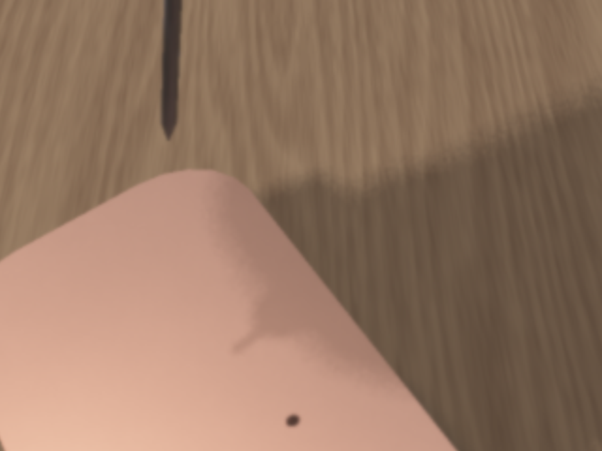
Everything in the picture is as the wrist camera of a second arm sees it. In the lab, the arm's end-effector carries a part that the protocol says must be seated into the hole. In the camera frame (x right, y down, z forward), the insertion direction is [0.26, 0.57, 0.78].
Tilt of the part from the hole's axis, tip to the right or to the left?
Left

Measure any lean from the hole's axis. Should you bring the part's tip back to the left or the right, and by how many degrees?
The right, 18°

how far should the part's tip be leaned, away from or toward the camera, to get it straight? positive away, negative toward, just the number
-11°

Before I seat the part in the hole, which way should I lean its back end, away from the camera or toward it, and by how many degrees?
Away from the camera, by 11 degrees.

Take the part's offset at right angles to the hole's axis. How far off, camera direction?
1.6 mm too far from the camera.
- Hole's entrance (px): (292, 420)
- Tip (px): (168, 140)
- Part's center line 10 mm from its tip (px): (170, 69)
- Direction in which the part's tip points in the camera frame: [-0.09, 0.52, 0.85]

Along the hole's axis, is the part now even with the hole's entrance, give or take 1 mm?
No
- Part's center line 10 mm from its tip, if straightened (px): (137, 66)
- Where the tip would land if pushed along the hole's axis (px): (282, 415)
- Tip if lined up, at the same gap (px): (181, 144)
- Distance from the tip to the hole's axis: 2.0 mm
